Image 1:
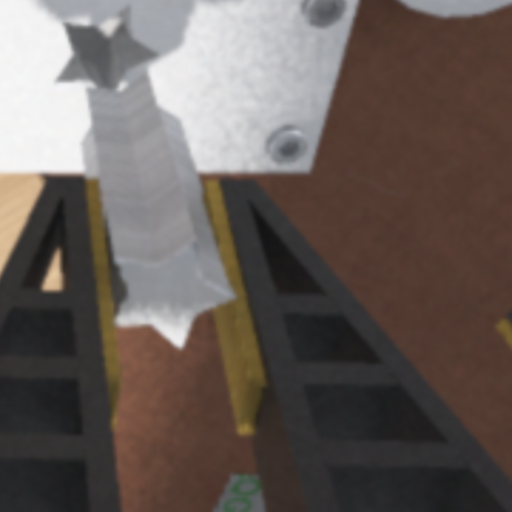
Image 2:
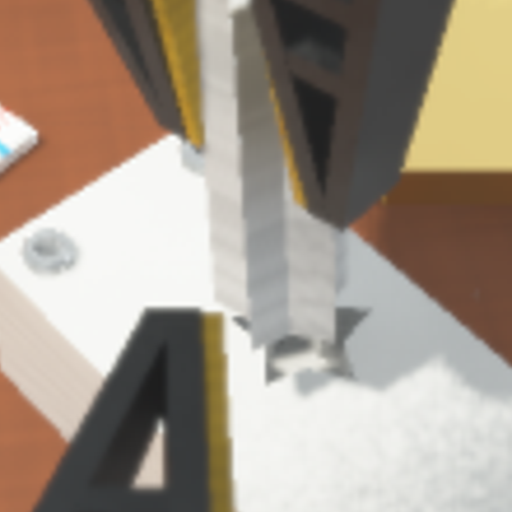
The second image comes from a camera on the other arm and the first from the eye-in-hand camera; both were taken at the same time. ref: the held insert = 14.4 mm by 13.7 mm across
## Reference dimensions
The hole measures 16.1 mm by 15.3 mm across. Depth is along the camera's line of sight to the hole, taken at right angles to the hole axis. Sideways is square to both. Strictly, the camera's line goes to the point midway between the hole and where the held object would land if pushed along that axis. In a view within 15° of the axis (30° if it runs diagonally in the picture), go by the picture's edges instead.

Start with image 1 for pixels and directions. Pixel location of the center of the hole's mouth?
(103, 54)
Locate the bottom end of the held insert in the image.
(126, 115)
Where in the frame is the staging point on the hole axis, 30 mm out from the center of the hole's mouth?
(162, 170)
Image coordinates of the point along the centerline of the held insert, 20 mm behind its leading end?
(142, 187)
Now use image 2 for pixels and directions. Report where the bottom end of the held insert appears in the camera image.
(284, 309)
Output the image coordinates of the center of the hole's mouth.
(302, 333)
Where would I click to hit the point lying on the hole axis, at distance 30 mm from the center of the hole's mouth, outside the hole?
(313, 154)
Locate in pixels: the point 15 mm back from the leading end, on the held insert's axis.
(279, 201)
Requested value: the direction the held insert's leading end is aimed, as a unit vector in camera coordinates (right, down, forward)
[0.09, 0.78, 0.62]
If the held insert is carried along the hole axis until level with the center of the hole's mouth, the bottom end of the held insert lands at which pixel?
(281, 362)
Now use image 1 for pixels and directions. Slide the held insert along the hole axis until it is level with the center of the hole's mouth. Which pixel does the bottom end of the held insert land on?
(109, 81)
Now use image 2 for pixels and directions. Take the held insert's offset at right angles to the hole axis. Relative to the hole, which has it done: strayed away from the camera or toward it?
toward
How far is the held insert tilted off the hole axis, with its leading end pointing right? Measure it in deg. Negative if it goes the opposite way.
3.8
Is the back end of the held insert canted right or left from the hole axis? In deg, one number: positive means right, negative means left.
-3.8
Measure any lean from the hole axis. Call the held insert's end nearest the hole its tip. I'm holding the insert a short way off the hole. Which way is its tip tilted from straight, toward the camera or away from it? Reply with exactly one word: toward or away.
toward
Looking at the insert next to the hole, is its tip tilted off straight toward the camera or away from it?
Its tip is tilted off toward the camera.
